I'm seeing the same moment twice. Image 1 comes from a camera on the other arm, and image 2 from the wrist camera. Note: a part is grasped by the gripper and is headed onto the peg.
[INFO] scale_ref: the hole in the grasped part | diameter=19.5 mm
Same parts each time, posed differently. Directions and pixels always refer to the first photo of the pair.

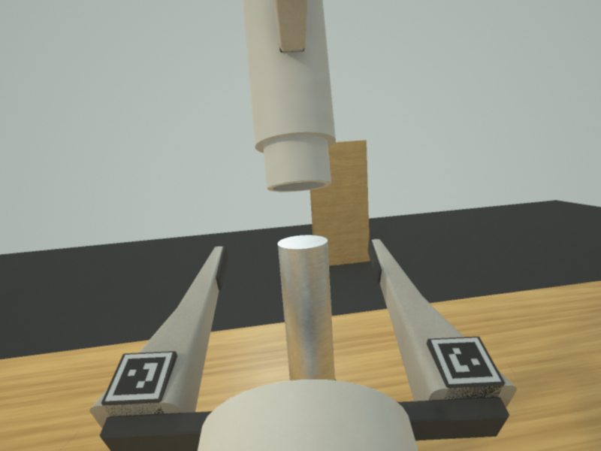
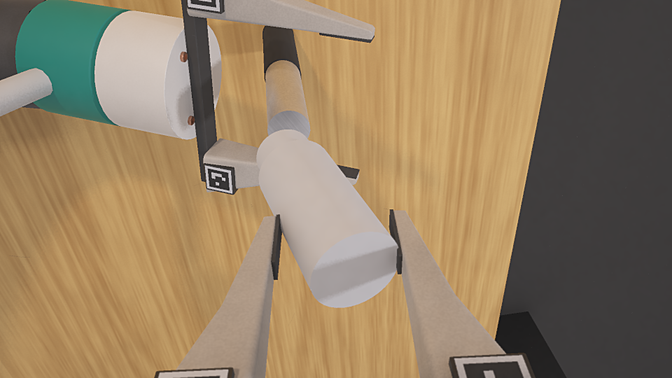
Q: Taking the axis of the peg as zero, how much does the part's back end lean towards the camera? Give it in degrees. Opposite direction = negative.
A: -14
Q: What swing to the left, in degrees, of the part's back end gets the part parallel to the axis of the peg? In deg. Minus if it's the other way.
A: -1
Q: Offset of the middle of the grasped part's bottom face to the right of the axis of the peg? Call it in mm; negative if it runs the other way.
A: 0.2
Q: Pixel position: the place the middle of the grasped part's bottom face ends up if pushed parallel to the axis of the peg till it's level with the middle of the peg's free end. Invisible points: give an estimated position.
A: (303, 243)
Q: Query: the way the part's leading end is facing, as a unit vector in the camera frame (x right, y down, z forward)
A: [0.09, 1.00, -0.04]

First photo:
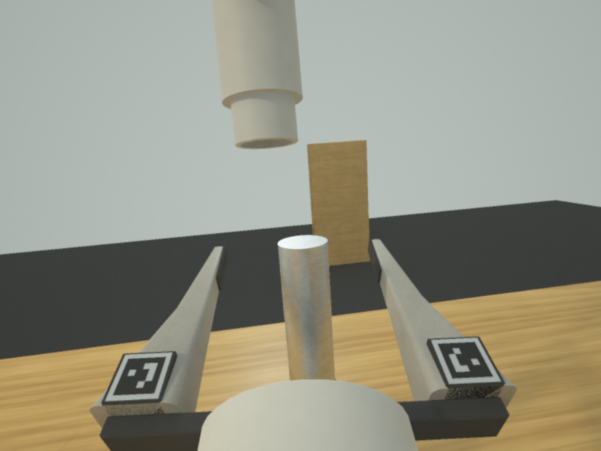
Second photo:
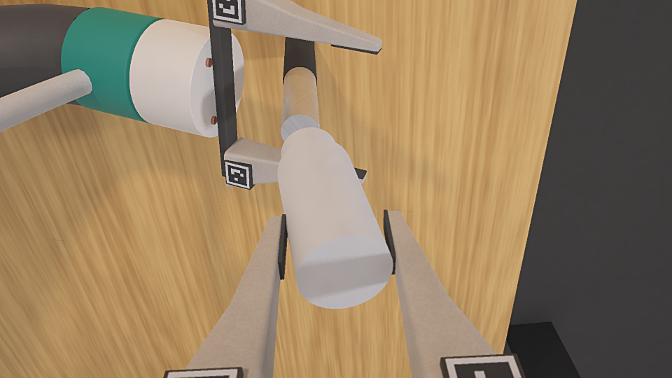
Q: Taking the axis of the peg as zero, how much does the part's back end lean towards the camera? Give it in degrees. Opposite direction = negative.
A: -7
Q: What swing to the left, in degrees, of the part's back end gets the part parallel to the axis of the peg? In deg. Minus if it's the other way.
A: -1
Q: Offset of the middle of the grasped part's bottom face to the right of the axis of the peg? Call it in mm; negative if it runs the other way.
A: -10.6
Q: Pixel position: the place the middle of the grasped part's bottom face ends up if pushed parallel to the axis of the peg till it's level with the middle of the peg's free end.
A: (275, 241)
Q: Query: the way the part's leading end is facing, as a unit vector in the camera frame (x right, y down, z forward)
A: [0.09, 0.99, 0.09]

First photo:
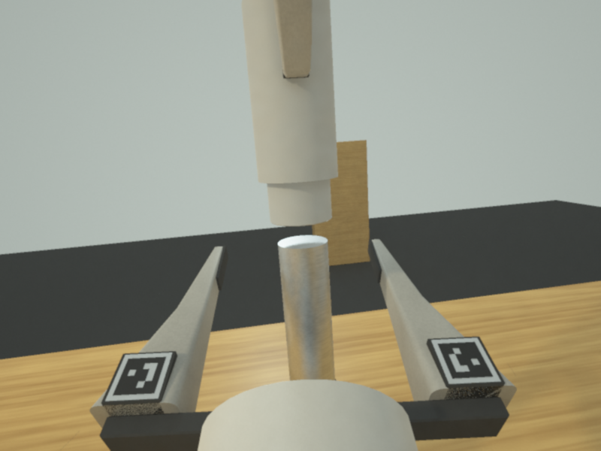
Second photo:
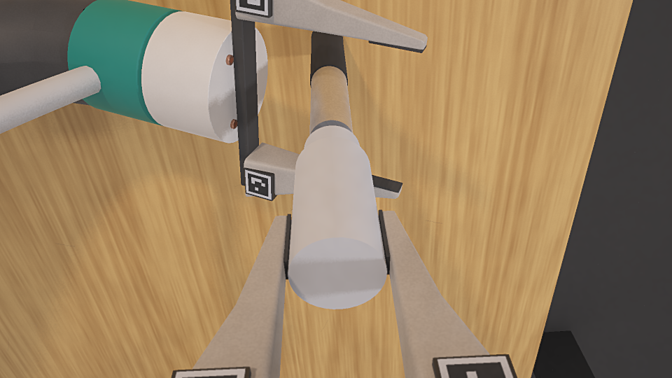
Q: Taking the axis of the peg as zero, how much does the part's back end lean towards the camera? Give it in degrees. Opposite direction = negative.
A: 0
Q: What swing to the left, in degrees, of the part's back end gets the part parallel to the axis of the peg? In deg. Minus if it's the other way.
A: 0
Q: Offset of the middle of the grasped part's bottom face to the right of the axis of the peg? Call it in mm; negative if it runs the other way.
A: 0.0
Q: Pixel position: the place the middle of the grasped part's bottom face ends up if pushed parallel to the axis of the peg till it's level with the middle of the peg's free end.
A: (302, 241)
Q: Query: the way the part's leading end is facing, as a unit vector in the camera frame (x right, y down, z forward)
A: [0.07, 0.97, 0.21]
